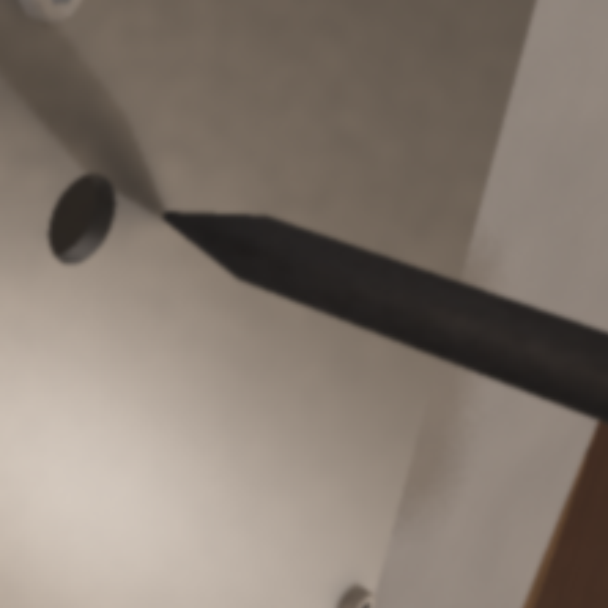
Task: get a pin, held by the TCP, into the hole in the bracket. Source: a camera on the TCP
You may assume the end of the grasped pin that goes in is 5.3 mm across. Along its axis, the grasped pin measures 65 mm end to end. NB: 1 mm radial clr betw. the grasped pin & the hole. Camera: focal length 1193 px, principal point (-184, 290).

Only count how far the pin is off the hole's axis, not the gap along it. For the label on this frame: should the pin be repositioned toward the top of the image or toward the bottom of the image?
Bottom

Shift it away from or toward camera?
Toward

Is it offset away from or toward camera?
Away

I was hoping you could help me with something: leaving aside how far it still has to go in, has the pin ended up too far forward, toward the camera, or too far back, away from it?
back

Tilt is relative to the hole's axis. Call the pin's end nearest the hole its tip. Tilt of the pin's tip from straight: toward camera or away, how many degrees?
Toward, 5°
